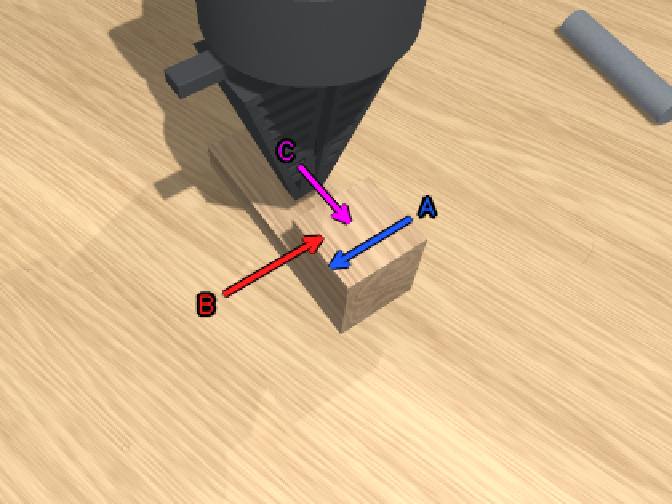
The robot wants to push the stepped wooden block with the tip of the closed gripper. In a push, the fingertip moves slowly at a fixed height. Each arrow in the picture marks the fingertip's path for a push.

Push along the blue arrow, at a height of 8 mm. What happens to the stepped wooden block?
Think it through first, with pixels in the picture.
The push goes from (409, 219) to (332, 265).
In the picture, it goes mostly left.
The center of mass is at (322, 225). Projected to the push's height, it's at (321, 234).
The push's line passes below the center of mass.
Pushing left, below the center of mass, turns it clockwise.
Answer: It slides, and turns clockwise by about 35° (seen from above).
